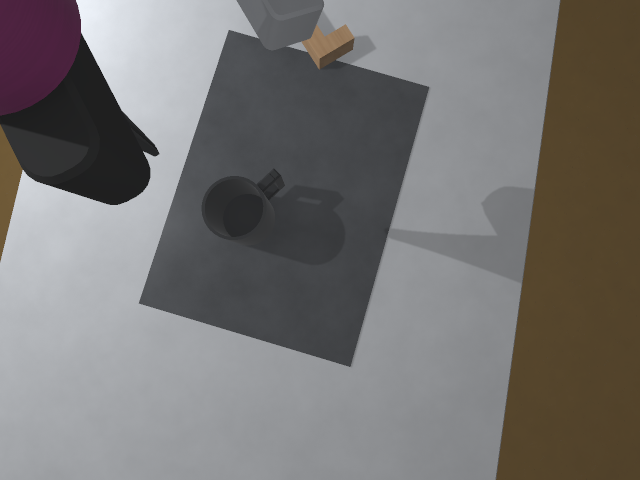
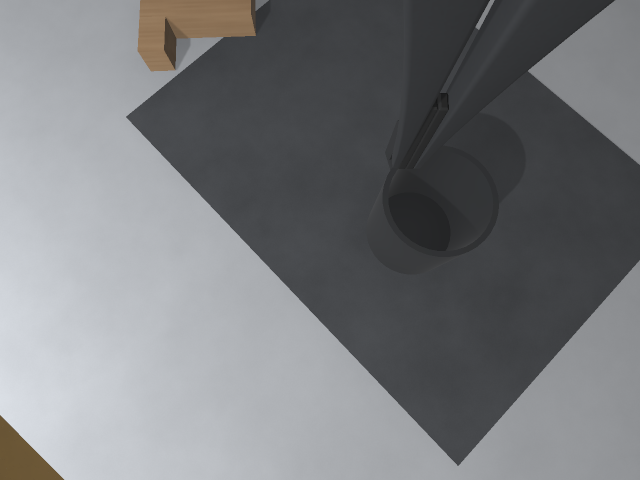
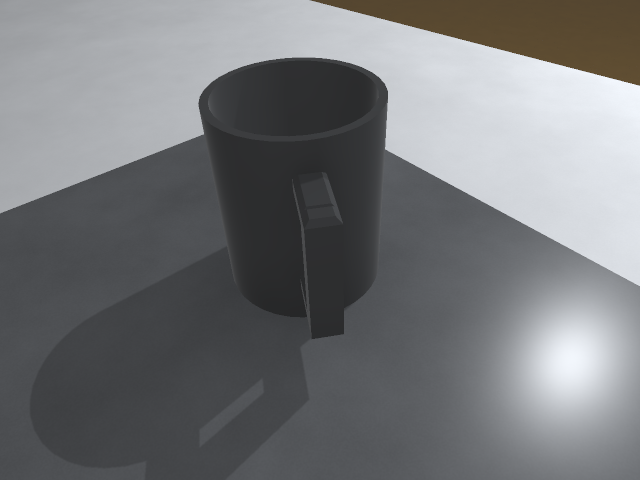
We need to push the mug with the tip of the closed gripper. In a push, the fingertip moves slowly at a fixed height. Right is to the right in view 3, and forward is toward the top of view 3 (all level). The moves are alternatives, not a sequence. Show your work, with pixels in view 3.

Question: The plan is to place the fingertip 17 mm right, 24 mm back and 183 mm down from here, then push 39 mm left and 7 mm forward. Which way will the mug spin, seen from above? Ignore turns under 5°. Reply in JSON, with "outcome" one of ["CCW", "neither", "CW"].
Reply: Center of mass: [303, 207]
Path: [443, 246] to [357, 238]
Looking along the push, its line passes 12 mm right of the center of mass.
Pushing on the right turns it counterclockwise.
Answer: {"outcome": "CCW"}

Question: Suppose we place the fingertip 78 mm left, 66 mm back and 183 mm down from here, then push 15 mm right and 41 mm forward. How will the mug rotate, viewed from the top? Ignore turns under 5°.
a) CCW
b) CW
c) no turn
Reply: Center of mass: [303, 207]
Path: [222, 323] to [267, 253]
Looking along the push, its line passes 16 mm left of the center of mass.
Pushing on the left turns it clockwise.
Answer: b
